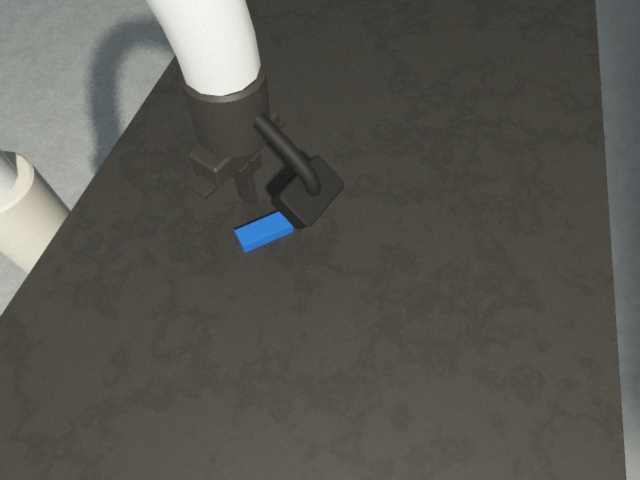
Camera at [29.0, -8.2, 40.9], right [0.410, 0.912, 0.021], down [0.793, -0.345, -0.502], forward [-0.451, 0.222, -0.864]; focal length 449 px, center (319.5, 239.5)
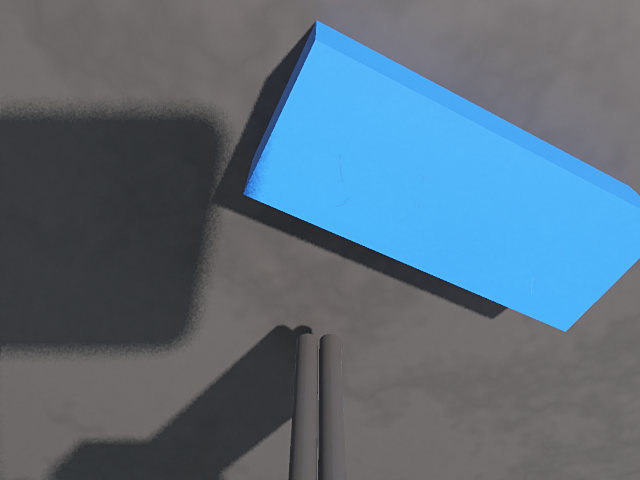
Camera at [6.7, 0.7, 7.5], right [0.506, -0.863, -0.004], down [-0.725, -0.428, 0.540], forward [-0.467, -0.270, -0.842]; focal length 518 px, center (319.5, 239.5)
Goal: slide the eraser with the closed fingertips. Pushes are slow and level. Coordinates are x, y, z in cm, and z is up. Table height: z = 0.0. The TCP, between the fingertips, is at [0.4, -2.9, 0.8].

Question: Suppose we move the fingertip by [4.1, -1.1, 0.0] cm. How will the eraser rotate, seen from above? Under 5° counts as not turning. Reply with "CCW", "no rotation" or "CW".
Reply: CCW
